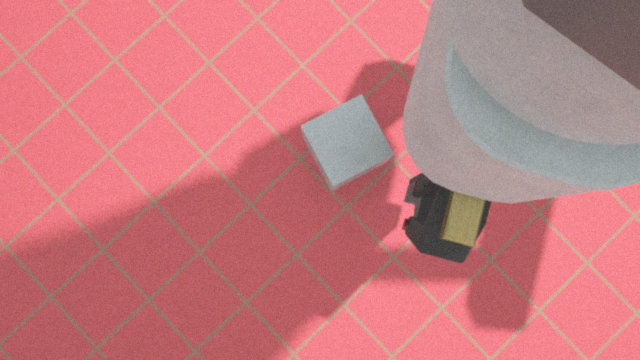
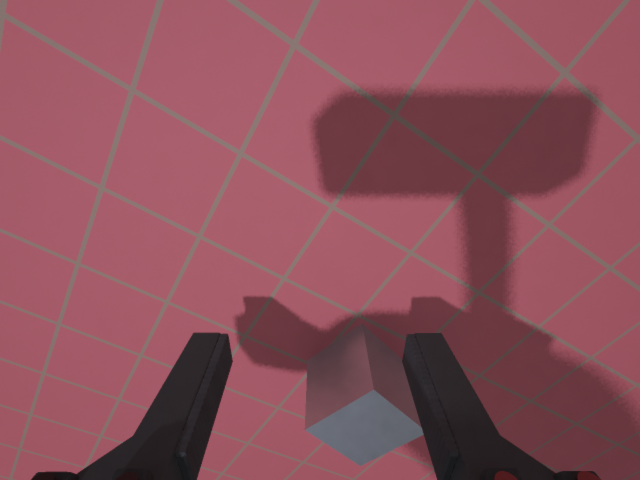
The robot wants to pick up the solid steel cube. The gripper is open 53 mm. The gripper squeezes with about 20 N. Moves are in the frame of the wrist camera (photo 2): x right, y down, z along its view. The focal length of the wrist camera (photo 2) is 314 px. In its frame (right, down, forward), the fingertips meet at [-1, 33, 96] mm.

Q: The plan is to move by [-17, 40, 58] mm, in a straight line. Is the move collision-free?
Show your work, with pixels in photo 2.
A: Path of the gripper's tip: [317, 347] to [283, 387]
Height above the table: 28 mm to -5 mm
After 18 mm, a finger hits the solid steel cube at [386, 400].
Answer: No.

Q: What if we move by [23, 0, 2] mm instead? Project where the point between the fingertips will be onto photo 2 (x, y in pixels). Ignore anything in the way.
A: [391, 344]
